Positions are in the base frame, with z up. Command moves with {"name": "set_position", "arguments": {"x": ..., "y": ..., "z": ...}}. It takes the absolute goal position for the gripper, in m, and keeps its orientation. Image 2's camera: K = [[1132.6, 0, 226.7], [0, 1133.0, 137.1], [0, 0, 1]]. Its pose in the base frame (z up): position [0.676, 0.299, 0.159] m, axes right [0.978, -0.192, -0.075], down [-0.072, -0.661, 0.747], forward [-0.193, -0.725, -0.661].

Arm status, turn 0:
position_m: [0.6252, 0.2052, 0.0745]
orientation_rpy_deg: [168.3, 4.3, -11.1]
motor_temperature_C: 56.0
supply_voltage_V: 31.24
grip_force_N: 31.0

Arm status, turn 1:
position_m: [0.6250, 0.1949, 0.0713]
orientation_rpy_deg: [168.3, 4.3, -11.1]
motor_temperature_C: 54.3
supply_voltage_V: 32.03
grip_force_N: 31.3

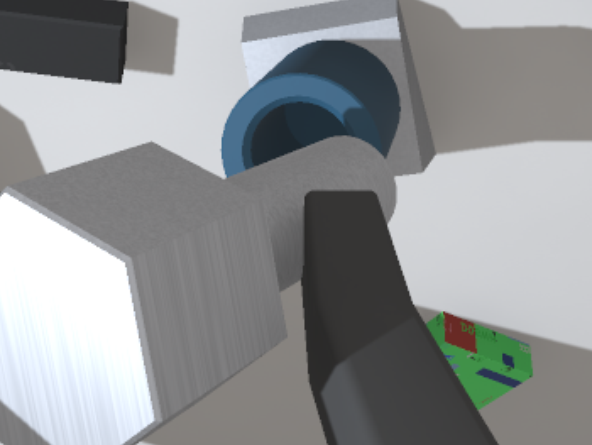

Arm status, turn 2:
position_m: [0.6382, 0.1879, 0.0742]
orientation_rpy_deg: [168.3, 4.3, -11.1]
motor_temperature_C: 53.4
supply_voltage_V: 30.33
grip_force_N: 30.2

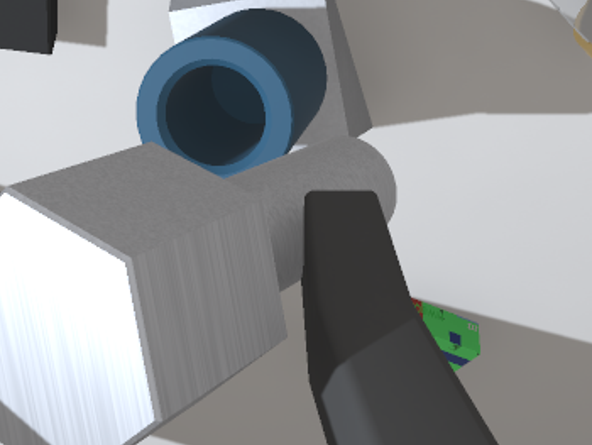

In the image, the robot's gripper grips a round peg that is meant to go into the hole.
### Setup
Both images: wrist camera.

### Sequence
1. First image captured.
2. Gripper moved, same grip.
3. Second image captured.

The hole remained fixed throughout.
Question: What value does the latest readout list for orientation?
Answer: [168.3, 4.3, -11.1]
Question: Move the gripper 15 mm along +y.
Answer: {"name": "set_position", "arguments": {"x": 0.6382, "y": 0.2029, "z": 0.0742}}
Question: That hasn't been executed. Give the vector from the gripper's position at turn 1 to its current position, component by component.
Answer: [0.0132, -0.0070, 0.0029]
